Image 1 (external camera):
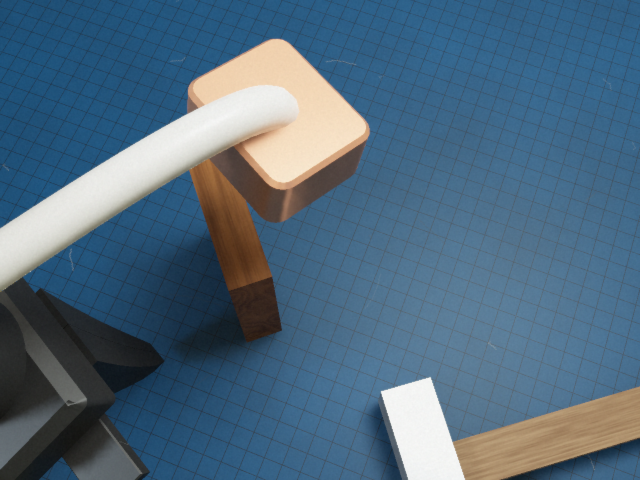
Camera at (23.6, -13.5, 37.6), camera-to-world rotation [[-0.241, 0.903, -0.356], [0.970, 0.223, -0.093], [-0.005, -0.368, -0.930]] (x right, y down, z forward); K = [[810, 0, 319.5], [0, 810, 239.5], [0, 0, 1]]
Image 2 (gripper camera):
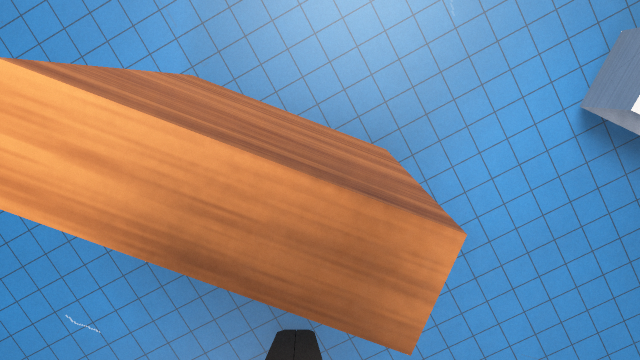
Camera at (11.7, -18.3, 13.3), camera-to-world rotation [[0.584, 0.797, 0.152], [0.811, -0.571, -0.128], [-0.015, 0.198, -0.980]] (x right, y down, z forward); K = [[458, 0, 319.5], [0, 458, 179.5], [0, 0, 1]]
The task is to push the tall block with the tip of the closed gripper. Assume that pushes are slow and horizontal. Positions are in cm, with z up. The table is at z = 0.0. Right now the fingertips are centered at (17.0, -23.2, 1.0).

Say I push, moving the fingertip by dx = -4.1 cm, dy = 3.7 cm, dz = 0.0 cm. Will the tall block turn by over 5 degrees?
Yes.
